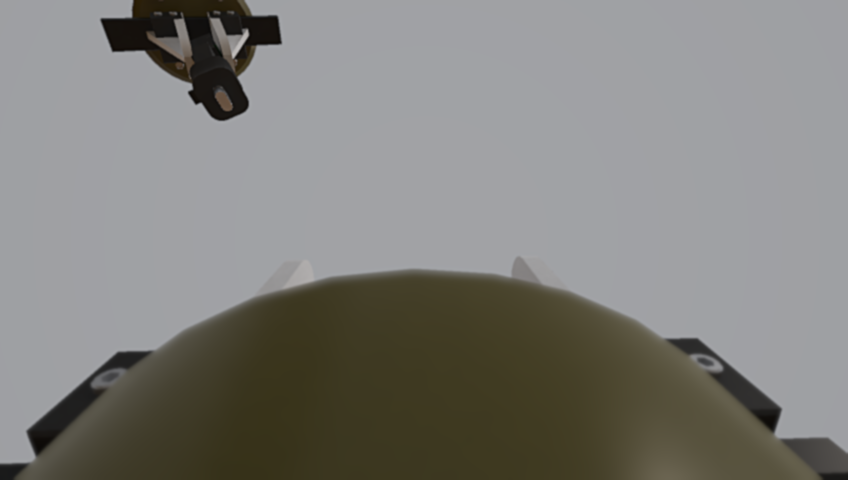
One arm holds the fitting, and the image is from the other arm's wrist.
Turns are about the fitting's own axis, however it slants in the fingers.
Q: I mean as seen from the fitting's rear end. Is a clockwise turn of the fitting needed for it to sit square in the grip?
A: No

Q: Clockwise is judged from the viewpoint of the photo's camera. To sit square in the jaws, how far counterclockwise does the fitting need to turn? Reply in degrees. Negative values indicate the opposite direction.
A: -18

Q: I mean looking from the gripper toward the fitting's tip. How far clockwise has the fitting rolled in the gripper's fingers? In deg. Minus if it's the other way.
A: 18

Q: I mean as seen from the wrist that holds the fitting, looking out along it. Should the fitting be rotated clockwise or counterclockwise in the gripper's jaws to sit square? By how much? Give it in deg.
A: 18° counterclockwise
